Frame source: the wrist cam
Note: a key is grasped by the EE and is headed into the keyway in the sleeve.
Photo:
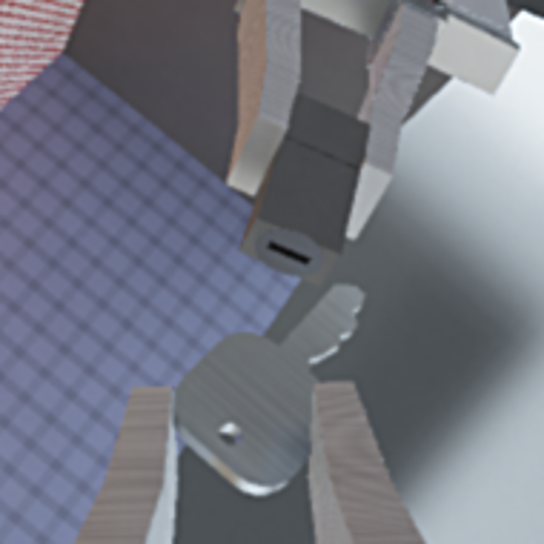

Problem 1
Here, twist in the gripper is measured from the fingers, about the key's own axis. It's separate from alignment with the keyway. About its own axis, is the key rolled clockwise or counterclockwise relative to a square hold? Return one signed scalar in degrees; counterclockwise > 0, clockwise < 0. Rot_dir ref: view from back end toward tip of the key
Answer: -21.4
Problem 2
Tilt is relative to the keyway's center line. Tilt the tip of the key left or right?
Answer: Left
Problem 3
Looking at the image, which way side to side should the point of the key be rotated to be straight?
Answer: Left
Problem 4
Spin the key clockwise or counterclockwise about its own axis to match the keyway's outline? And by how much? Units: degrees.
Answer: Clockwise, 1.5 degrees
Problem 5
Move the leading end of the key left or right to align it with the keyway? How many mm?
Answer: Left, 15.8 mm
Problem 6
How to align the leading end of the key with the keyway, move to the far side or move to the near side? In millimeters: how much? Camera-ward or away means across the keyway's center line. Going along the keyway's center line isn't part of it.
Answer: Far side, 3.4 mm
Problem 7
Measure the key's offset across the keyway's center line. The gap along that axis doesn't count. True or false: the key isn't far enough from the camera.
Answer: True
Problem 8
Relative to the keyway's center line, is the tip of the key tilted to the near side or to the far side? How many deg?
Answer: Far side, 6.1 degrees
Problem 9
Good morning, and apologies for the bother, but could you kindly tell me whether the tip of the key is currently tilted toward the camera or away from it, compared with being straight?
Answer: Away
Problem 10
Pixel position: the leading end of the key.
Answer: (357, 293)
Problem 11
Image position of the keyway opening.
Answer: (288, 253)
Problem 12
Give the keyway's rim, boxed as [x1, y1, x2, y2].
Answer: [266, 240, 311, 265]
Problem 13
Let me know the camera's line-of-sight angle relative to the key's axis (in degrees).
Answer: 48.6 degrees
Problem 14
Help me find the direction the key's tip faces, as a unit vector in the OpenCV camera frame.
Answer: [0.66, -0.55, 0.50]
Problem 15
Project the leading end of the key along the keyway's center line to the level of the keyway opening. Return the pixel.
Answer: (364, 262)
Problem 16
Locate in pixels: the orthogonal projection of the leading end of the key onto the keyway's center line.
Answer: (280, 282)
